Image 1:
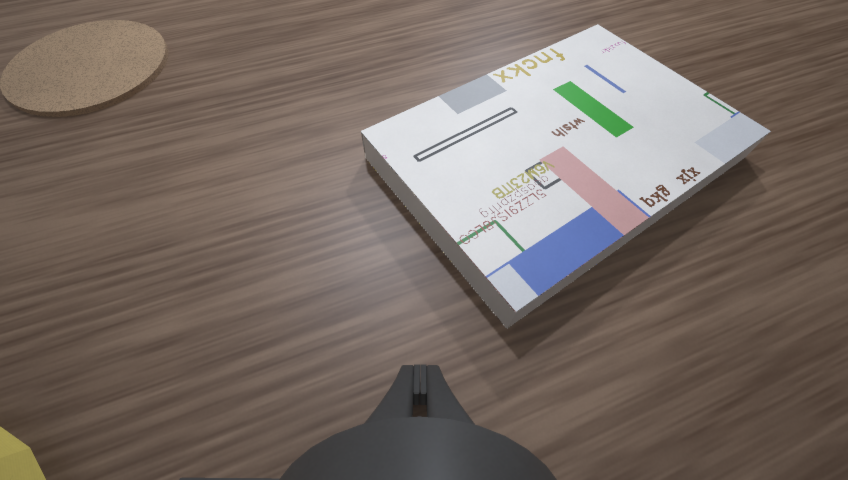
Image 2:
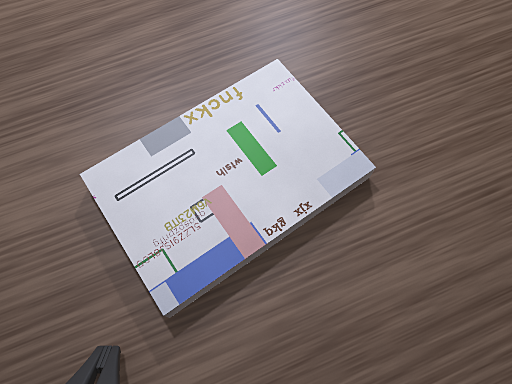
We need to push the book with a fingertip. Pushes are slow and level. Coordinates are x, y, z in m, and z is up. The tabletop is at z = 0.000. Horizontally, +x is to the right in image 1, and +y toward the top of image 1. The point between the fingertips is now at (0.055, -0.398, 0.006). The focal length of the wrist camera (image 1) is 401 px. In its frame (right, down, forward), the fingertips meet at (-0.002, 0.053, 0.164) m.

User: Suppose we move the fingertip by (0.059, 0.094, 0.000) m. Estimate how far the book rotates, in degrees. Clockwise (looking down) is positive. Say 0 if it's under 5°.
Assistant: 0

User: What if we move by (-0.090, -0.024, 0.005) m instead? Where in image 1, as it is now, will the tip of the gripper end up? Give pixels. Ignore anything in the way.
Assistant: (171, 433)
